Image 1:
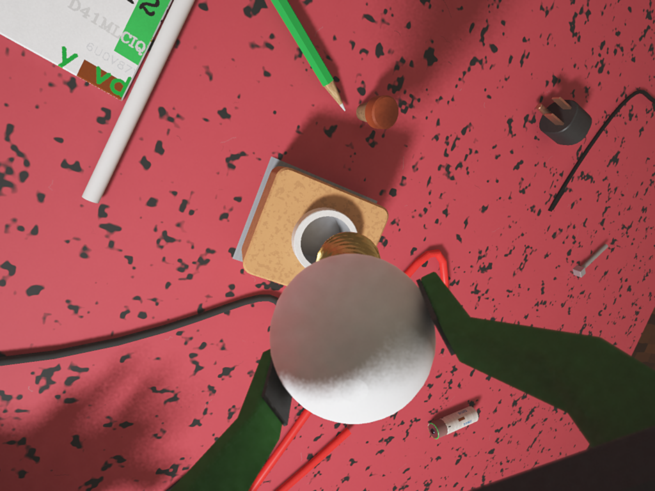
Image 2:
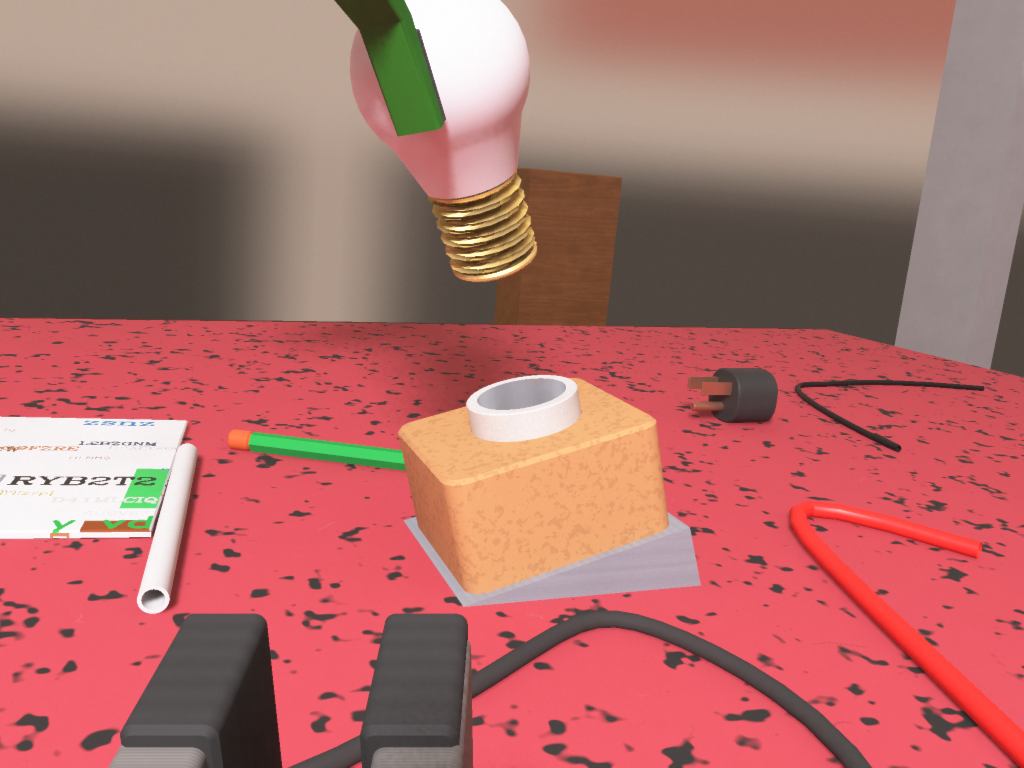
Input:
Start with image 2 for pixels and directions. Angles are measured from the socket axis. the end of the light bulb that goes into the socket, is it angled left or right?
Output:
right
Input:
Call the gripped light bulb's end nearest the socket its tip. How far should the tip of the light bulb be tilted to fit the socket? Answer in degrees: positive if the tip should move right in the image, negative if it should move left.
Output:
-6°
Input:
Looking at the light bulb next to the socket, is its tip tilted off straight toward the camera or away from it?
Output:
Its tip is tilted off away from the camera.
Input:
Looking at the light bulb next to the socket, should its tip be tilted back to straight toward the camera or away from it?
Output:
Its tip should be tilted back toward the camera.
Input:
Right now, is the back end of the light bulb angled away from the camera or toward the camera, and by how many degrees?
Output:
Toward the camera, 16 degrees
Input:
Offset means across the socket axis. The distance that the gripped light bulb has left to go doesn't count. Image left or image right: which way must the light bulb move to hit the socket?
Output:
Image right
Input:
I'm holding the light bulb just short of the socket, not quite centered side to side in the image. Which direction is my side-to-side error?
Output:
Leftward.
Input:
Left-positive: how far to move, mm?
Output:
-1.0 mm
